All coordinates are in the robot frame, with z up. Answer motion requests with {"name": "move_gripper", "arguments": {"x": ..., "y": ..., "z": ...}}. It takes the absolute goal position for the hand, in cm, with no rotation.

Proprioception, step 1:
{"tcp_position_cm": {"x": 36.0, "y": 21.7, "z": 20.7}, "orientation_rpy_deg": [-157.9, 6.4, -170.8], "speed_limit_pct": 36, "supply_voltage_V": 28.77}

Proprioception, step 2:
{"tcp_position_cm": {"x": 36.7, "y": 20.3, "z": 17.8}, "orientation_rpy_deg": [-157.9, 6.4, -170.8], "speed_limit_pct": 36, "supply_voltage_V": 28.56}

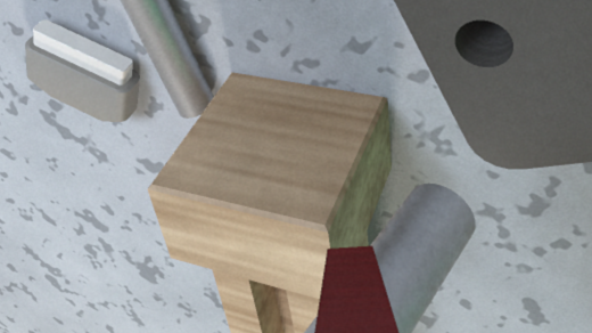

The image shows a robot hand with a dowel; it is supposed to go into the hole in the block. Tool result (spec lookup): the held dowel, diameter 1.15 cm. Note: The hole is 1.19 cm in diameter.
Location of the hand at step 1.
{"x": 36.0, "y": 21.7, "z": 20.7}
